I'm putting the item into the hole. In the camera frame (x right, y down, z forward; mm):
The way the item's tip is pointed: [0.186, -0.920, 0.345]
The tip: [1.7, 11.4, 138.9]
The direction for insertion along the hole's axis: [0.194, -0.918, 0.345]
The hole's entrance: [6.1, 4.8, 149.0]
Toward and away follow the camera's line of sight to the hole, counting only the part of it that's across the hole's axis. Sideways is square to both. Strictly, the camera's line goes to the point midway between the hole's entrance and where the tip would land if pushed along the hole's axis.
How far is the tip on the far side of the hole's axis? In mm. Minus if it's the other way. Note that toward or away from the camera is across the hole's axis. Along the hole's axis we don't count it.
-7.0

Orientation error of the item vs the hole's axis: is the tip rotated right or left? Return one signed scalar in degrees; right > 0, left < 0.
0

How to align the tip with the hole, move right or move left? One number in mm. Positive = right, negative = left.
2.6
